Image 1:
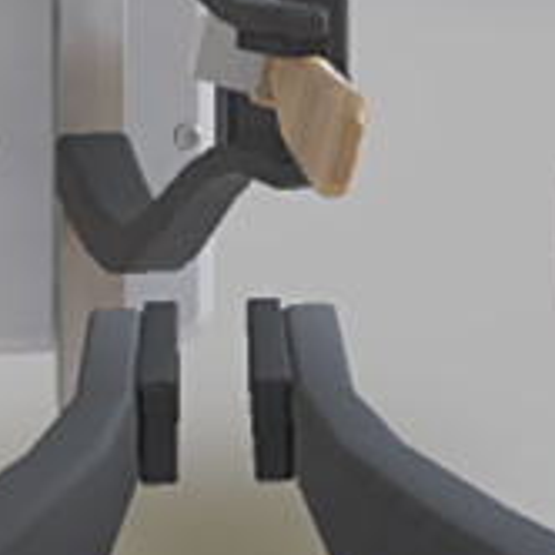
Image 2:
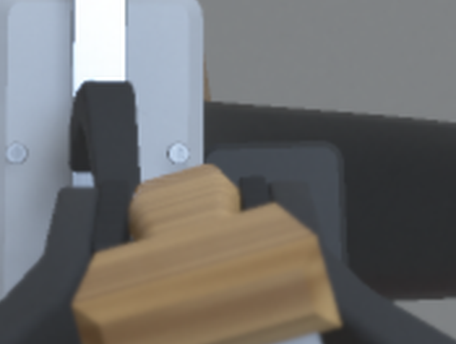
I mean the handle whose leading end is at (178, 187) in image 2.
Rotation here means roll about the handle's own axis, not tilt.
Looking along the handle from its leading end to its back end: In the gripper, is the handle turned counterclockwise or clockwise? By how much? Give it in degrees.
14° clockwise
